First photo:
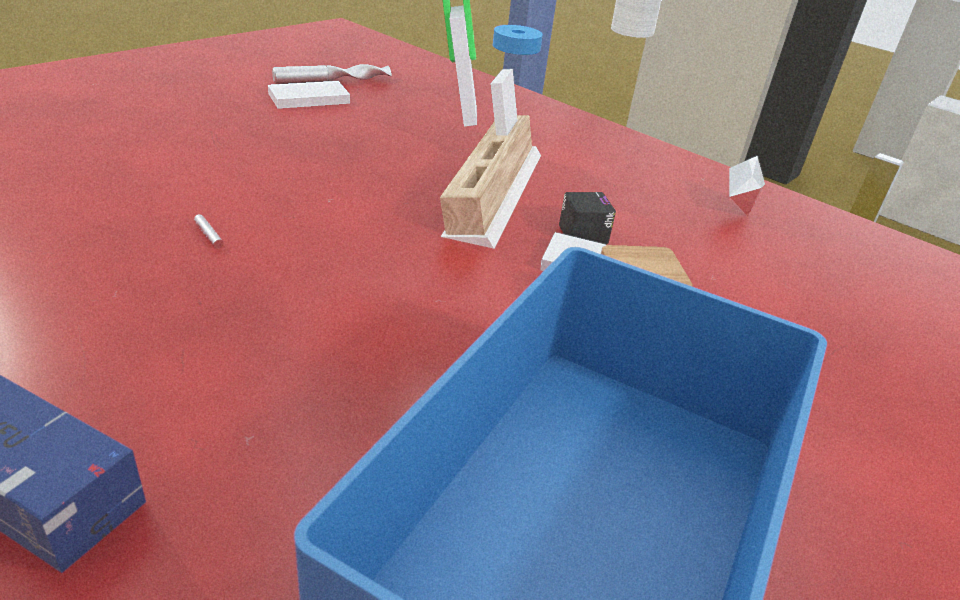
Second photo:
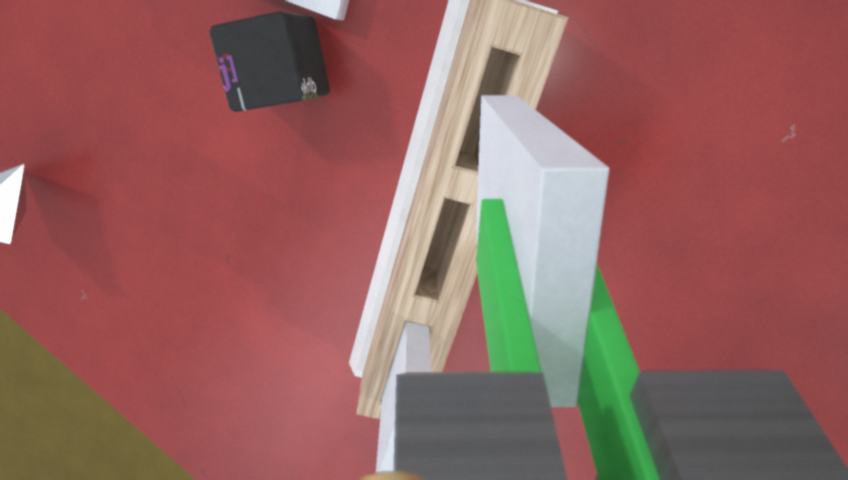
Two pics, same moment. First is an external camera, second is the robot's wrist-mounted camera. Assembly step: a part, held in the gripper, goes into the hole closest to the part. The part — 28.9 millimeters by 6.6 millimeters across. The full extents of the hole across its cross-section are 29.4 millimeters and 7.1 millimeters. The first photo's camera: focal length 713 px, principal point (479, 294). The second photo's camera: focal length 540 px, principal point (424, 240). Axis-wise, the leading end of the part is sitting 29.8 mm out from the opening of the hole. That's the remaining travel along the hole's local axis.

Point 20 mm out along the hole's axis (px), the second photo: (498, 129)
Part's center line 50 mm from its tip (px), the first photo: (457, 14)
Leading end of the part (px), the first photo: (470, 116)
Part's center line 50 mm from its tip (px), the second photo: (558, 293)
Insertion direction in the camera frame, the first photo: [0.12, 0.85, 0.52]
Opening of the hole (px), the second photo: (486, 113)
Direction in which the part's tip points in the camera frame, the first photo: [0.12, 0.85, 0.52]

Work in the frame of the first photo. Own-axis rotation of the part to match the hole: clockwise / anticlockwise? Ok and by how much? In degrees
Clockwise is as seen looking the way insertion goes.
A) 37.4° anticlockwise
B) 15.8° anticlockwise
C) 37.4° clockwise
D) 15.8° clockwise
D
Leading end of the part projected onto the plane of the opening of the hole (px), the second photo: (478, 139)
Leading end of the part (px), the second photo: (495, 171)

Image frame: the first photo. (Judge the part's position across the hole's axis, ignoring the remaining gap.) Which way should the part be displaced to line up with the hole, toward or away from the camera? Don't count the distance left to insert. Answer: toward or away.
toward

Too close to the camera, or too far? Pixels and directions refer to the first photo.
Too far.
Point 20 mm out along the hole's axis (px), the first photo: (469, 139)
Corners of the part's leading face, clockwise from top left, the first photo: (464, 109), (476, 107), (477, 125), (464, 126)
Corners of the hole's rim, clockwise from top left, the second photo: (492, 46), (520, 55), (481, 173), (454, 166)

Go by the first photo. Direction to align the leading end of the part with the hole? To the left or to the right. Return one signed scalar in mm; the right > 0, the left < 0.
-2.0

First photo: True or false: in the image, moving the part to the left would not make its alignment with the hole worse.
True
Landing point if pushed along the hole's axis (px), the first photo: (477, 171)
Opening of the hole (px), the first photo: (474, 175)
